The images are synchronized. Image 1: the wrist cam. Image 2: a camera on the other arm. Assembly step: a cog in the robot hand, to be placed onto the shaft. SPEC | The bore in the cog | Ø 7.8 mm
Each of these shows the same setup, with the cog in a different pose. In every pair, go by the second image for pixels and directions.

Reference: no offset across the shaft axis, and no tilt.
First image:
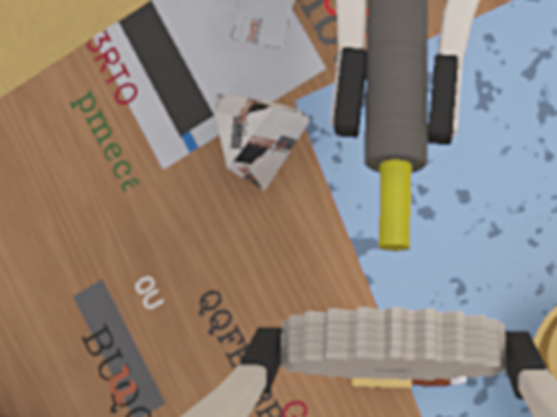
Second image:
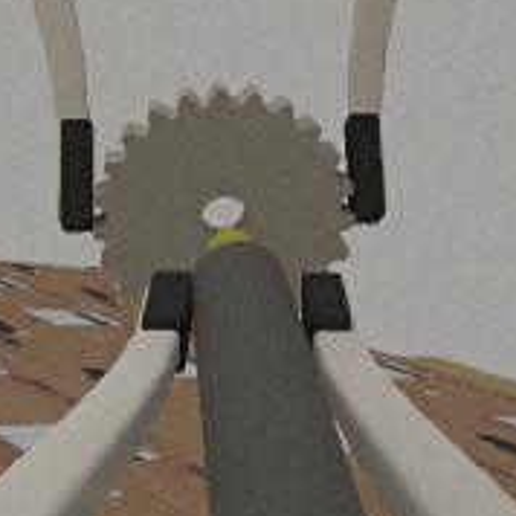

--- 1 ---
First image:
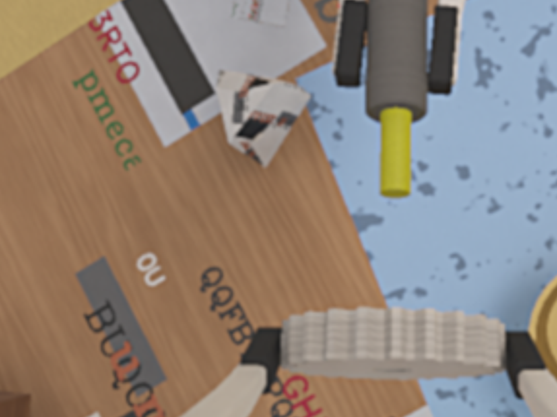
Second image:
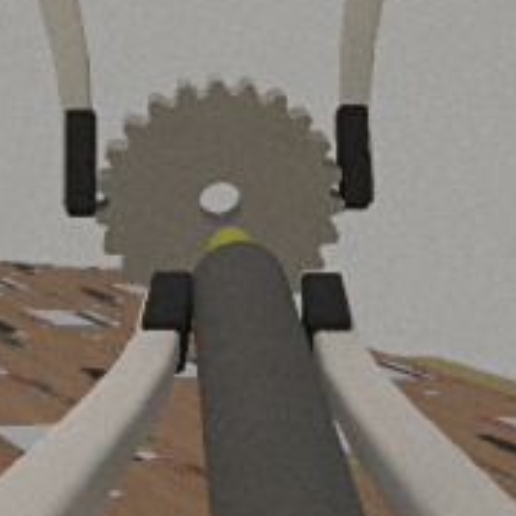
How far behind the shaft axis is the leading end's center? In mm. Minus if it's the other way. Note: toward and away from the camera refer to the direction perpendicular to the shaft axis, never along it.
+0.5
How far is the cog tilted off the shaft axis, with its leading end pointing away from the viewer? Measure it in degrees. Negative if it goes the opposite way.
0.0
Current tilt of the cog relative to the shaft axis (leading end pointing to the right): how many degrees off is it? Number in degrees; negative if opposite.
+0.1
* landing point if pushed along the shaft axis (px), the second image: (230, 251)
